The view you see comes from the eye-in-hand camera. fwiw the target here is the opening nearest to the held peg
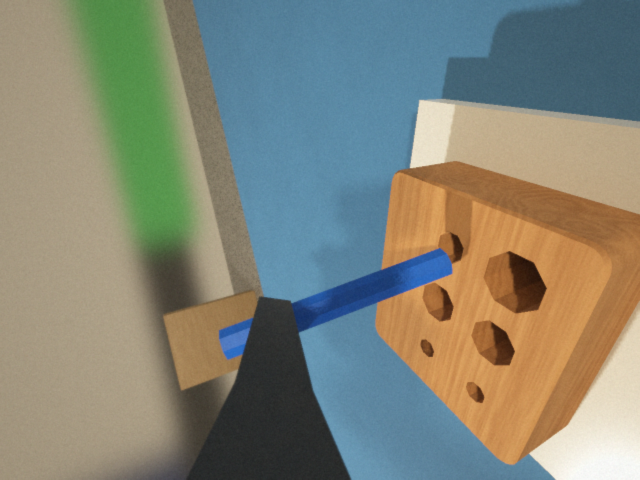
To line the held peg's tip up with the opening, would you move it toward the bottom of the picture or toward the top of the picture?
up
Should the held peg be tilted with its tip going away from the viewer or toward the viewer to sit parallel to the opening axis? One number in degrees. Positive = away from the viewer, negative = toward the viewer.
+19
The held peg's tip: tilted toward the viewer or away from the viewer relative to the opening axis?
toward
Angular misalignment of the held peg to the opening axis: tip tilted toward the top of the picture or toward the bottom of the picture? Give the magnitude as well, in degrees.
up, 3 deg
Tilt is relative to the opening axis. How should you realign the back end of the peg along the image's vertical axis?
Tilt it up
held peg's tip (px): (443, 261)
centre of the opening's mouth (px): (449, 247)
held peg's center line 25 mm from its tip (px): (378, 286)
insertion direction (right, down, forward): [0.89, -0.21, 0.40]
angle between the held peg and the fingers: 81 deg
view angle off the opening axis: 45 deg
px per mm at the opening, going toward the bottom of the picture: 2.8
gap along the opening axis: 0.49 cm
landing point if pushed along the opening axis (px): (453, 258)
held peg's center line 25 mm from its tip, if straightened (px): (386, 280)
